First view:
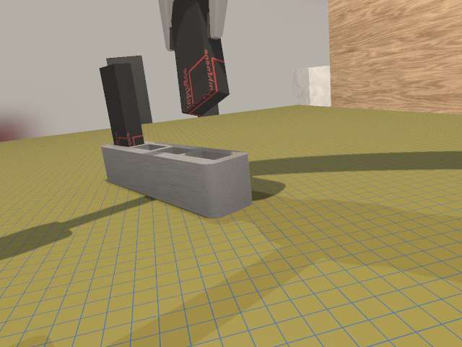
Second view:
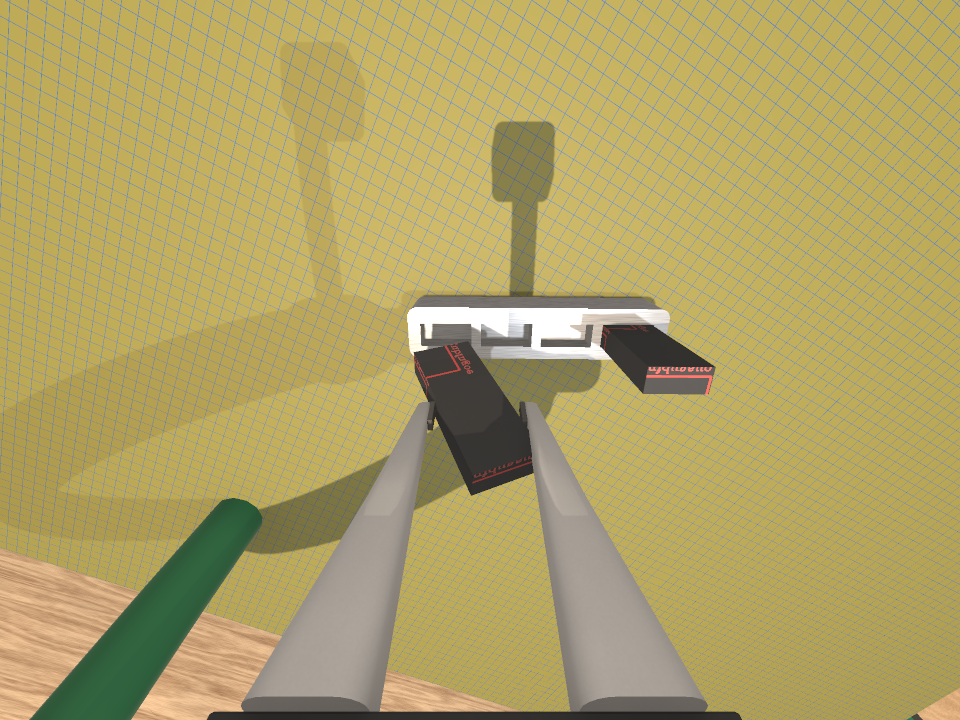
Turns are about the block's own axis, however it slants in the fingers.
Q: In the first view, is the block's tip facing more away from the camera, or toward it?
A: toward

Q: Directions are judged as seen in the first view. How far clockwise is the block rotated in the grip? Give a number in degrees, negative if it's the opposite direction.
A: -4

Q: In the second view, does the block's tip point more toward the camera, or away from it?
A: away
